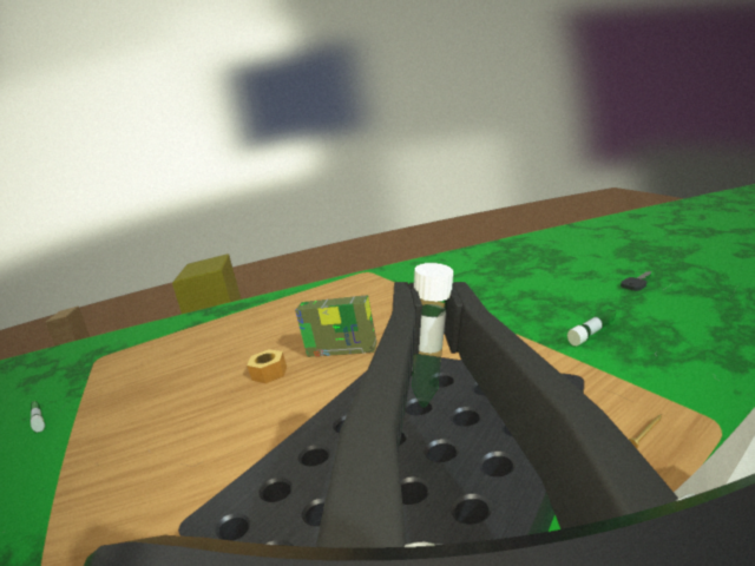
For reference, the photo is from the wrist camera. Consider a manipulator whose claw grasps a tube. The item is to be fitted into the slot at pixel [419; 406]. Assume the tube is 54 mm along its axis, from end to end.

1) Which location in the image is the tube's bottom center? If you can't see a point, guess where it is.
(423, 405)

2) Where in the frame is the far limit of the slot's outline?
(418, 399)

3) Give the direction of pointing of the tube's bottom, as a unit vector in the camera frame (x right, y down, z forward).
[-0.01, 0.92, 0.39]

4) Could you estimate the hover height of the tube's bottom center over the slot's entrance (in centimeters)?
0.85 cm

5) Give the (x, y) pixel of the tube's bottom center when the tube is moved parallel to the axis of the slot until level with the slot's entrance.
(425, 423)

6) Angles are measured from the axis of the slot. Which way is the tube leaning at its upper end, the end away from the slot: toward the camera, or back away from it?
Toward the camera

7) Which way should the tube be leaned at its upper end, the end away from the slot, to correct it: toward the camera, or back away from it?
Back away from it

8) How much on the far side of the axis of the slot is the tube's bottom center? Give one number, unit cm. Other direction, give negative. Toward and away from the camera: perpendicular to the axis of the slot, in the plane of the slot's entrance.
-1.18

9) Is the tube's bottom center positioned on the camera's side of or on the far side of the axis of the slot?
Camera's side

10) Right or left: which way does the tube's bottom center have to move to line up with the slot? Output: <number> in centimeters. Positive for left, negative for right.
0.16

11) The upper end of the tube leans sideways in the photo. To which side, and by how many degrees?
Right, 10°
